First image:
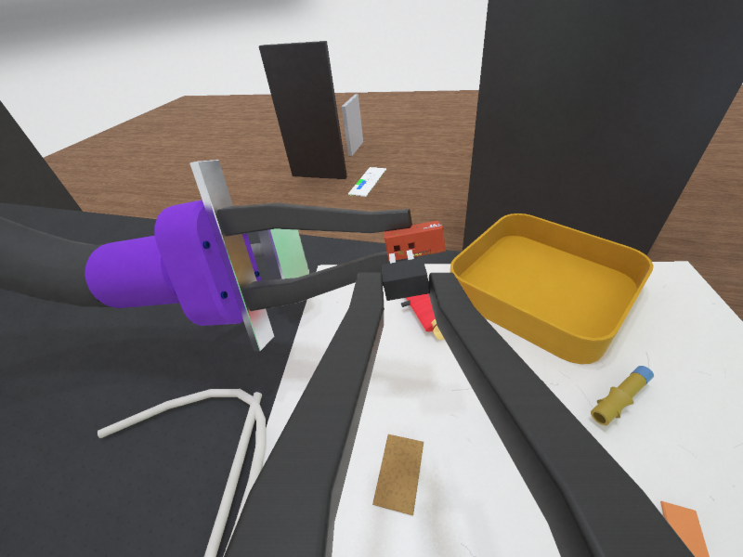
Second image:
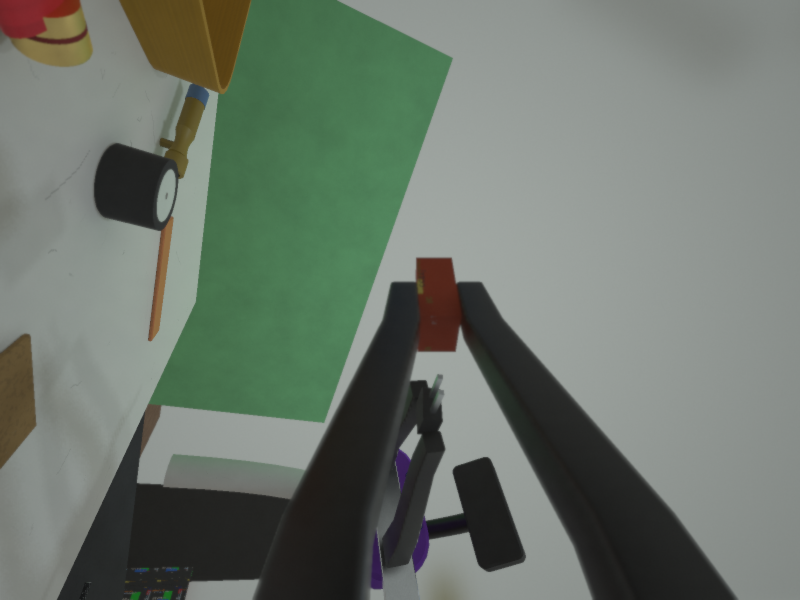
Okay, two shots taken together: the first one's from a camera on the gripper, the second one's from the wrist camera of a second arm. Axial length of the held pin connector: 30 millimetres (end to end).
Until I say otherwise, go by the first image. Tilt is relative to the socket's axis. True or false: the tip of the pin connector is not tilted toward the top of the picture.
False
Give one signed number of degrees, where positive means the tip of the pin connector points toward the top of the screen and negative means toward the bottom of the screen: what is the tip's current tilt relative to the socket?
10
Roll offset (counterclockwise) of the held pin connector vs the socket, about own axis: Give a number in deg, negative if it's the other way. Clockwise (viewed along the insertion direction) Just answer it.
1
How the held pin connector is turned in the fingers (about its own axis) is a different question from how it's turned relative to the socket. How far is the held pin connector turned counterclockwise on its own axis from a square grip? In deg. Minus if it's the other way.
12
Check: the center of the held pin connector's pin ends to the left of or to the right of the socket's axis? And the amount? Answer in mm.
Left, 3.4 mm
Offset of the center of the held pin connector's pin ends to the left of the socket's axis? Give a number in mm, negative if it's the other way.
3.4
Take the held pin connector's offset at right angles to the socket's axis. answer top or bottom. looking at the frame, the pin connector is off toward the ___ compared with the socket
top
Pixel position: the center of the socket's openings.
(404, 247)
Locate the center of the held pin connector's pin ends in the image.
(400, 254)
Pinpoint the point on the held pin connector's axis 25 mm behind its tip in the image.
(405, 281)
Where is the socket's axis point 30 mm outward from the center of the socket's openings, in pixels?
(407, 263)
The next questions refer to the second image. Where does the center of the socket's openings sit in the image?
(433, 333)
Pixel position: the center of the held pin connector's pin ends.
(440, 384)
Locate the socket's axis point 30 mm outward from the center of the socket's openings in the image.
(429, 379)
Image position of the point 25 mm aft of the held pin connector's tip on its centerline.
(427, 413)
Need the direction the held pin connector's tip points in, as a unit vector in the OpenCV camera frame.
[0.18, -0.71, -0.68]
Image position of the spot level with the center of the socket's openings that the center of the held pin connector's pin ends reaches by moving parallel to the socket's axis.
(446, 338)
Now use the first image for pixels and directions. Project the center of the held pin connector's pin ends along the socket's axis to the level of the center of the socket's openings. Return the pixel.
(398, 239)
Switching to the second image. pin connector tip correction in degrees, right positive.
-10
